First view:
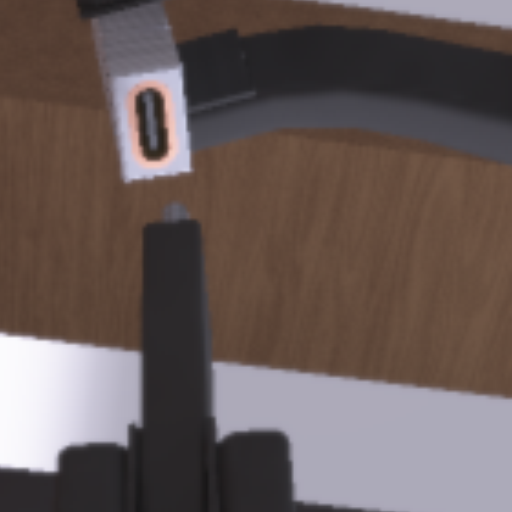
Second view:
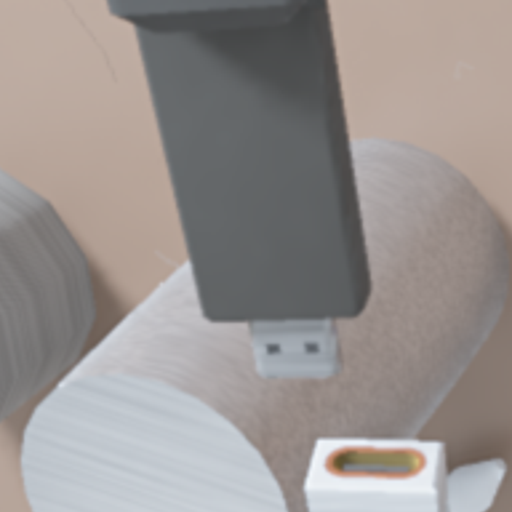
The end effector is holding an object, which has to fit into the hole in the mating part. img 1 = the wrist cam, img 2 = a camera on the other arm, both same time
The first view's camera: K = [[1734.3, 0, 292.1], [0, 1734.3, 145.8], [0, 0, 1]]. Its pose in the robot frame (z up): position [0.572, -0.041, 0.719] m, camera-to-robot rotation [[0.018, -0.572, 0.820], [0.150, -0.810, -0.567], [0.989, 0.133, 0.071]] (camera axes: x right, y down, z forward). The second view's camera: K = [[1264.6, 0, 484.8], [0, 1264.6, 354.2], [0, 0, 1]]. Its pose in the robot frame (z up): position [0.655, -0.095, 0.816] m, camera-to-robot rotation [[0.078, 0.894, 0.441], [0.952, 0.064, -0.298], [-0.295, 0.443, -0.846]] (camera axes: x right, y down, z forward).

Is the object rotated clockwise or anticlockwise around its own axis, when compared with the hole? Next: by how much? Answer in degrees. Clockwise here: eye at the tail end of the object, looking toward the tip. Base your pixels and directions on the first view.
0 degrees

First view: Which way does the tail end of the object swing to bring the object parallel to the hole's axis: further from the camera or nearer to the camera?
Nearer

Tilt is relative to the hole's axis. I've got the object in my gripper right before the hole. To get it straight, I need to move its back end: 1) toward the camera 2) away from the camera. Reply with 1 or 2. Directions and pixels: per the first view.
1

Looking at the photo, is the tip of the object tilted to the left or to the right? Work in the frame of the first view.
To the right.

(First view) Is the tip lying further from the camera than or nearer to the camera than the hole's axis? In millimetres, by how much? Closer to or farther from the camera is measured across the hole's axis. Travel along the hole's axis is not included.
5.8 mm further

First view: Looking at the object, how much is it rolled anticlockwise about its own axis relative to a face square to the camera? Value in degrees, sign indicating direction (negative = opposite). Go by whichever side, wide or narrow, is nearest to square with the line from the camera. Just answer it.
4
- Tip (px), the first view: (177, 234)
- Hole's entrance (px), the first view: (152, 125)
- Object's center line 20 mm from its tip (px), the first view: (179, 371)
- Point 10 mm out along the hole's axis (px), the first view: (164, 175)
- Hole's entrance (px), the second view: (375, 462)
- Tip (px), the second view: (301, 371)
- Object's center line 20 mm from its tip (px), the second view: (263, 175)
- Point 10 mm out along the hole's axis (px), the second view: (364, 386)
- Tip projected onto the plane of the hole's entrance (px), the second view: (318, 464)
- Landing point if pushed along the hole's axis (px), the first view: (161, 171)

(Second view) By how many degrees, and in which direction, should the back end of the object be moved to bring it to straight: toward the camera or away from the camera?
8°, toward the camera

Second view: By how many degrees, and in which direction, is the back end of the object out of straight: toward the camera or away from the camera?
8°, away from the camera
